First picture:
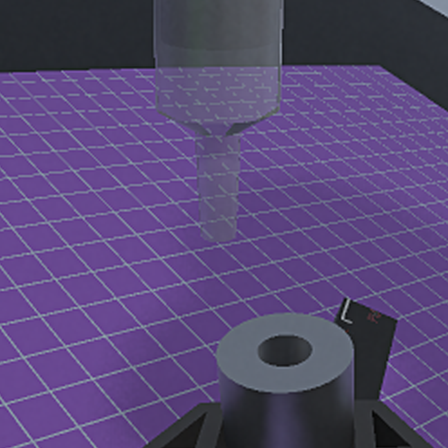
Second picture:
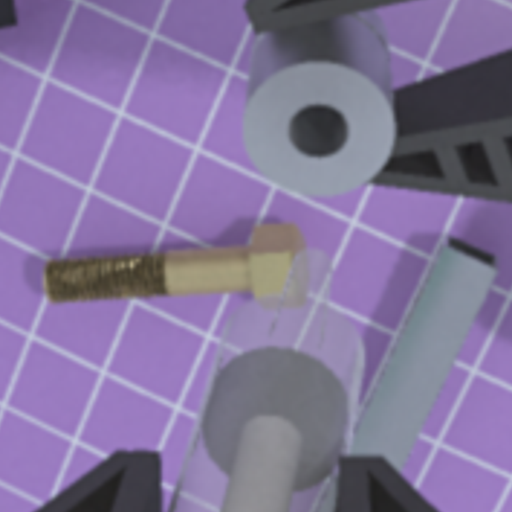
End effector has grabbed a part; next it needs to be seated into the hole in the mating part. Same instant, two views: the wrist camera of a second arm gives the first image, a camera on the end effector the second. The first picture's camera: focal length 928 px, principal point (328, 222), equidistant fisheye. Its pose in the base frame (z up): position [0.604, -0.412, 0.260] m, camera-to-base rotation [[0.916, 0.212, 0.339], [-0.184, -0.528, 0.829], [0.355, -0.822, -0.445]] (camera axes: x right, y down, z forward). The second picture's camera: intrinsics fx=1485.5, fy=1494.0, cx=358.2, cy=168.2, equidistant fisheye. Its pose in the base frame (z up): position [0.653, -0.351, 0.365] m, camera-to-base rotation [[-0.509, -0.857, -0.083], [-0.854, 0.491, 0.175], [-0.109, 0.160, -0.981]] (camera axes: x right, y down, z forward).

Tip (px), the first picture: (218, 235)
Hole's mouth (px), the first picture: (284, 350)
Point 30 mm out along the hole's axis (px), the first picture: (273, 142)
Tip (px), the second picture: (313, 265)
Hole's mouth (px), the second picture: (318, 131)
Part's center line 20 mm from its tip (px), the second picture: (288, 369)
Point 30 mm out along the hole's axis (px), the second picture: (314, 271)
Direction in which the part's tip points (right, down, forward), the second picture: [0.10, -0.48, 0.87]
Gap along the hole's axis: 15.8 mm
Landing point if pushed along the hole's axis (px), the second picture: (315, 193)
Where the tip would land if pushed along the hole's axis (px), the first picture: (227, 336)
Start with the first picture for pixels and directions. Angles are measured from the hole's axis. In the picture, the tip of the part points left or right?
left
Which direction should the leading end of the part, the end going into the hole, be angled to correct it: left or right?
right
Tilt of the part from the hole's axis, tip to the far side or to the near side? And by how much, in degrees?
Near side, 5 degrees
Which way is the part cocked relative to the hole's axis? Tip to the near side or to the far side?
Near side
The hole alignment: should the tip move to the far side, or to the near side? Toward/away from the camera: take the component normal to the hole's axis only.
Near side
